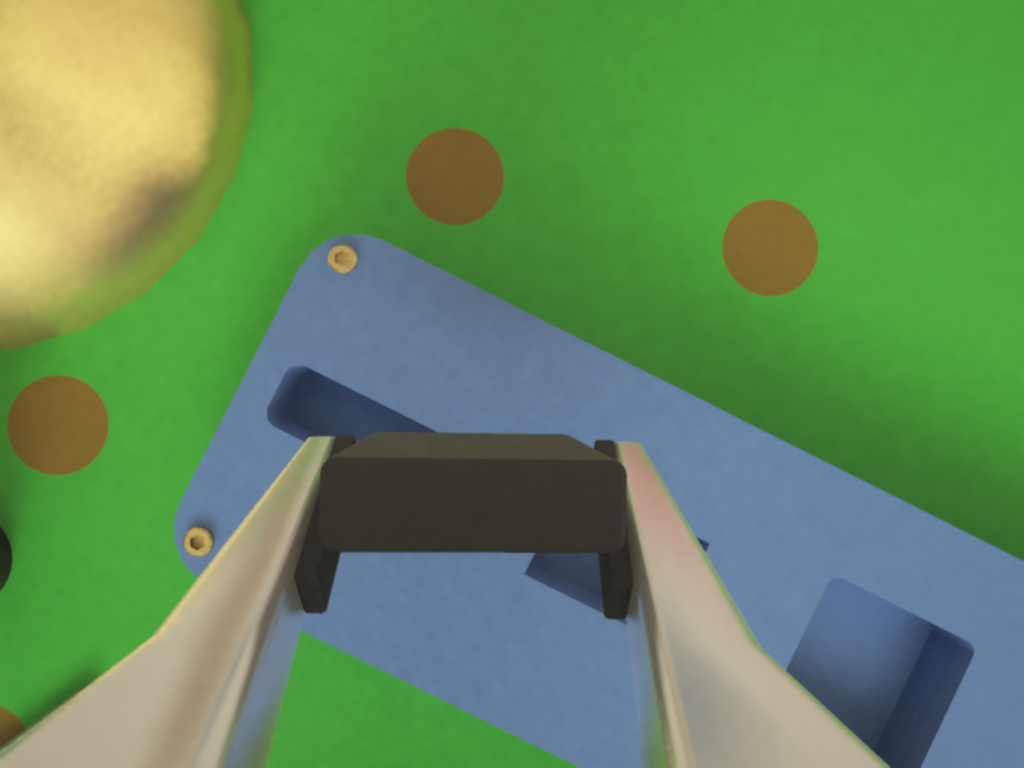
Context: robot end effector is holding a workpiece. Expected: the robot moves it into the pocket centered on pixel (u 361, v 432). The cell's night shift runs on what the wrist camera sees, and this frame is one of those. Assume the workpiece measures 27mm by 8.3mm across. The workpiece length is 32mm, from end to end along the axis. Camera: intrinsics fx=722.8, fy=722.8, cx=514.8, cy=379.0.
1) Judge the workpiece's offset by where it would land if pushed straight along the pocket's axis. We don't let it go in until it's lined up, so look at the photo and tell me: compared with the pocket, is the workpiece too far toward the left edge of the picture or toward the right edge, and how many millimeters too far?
Toward the right edge, 18 mm

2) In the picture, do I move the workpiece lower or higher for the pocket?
Move it higher in the picture.

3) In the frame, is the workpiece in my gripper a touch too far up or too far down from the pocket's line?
down

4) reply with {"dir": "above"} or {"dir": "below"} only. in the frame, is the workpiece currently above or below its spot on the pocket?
{"dir": "below"}

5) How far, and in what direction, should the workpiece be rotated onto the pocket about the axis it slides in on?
25 degrees clockwise

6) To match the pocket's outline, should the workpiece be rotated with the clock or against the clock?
with

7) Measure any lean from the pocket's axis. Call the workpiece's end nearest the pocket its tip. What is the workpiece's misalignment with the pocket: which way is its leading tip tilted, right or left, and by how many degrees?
Left, 2 degrees

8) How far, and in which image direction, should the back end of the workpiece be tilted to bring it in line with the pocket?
2° to the left
